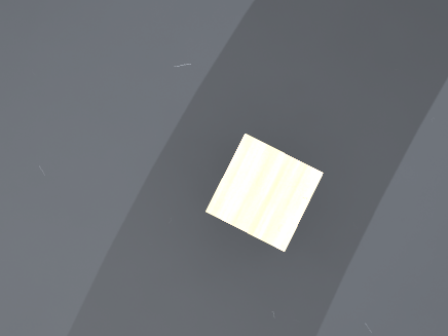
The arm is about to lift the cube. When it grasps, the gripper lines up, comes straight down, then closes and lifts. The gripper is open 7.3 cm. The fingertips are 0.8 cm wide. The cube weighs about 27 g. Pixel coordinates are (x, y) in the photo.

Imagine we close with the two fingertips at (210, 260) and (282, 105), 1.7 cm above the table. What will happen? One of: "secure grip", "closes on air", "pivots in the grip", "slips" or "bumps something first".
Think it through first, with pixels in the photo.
Way in: clear.
The fingers overlap it by 1.8 cm from their tips.
Width at the pads: 3.5 cm
Once gripped, the pads press on it head-on.
Weight: about 27 g
Center of mass: (261, 193), 0.8 cm horizontally from the middle of where it's gripped
The pads can hold that.
Answer: secure grip
